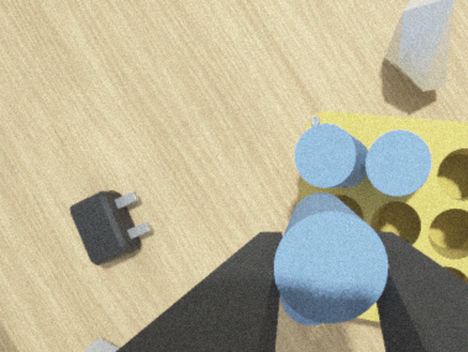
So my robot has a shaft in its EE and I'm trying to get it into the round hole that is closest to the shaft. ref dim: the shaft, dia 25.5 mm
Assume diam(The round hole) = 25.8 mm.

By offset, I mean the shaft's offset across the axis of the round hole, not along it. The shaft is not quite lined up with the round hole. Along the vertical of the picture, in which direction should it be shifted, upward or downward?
Downward

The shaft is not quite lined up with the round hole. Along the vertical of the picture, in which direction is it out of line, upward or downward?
Upward

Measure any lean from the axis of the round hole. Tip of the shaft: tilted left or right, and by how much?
Left by 13.4°

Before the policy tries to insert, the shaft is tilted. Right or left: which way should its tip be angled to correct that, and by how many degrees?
Right, 13.4 degrees

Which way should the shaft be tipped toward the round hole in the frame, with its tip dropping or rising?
dropping

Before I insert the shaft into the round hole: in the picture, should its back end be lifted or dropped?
Lifted

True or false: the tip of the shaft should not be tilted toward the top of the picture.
True
